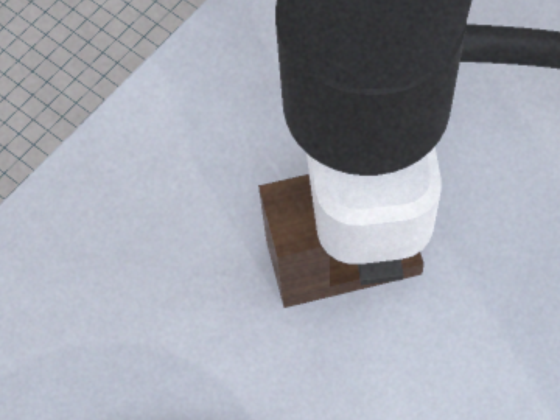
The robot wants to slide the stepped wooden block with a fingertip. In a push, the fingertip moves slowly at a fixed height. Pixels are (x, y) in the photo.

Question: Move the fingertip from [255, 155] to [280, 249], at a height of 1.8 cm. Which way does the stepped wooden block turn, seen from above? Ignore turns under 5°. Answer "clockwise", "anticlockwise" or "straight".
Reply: anticlockwise

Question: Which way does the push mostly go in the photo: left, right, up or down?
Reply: down
